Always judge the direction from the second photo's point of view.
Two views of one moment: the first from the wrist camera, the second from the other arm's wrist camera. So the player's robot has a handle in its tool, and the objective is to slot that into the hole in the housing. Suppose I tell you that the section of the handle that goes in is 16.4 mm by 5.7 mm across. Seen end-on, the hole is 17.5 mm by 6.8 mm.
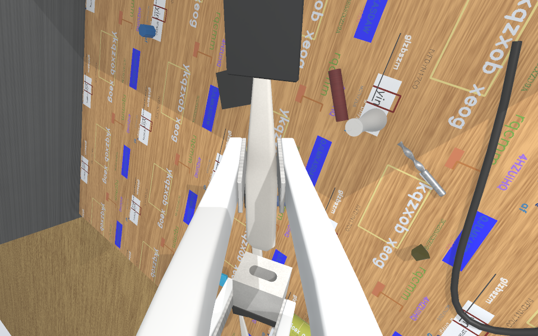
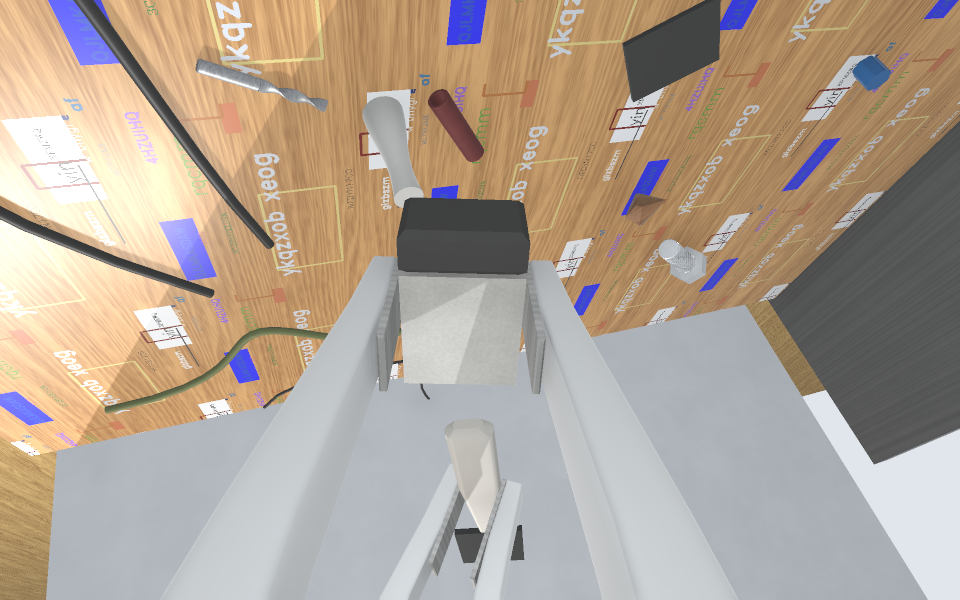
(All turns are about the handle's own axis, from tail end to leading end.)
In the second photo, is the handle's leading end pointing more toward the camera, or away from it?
toward

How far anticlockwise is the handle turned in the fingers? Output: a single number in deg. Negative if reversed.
21
